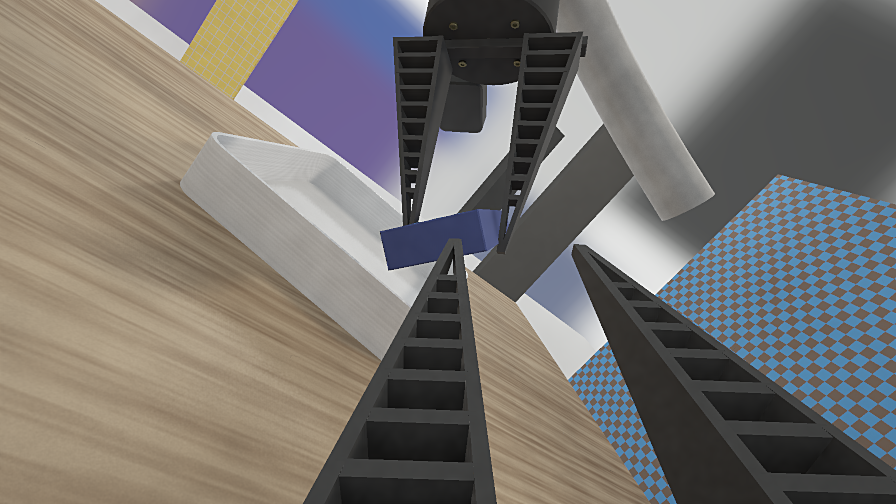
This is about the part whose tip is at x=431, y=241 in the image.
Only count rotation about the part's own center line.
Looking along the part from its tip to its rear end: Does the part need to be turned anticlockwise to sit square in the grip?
no
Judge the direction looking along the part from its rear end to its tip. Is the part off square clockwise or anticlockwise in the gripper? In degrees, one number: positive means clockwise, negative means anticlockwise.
17
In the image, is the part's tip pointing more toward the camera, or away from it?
toward
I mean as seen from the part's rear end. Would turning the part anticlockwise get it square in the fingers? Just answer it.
yes
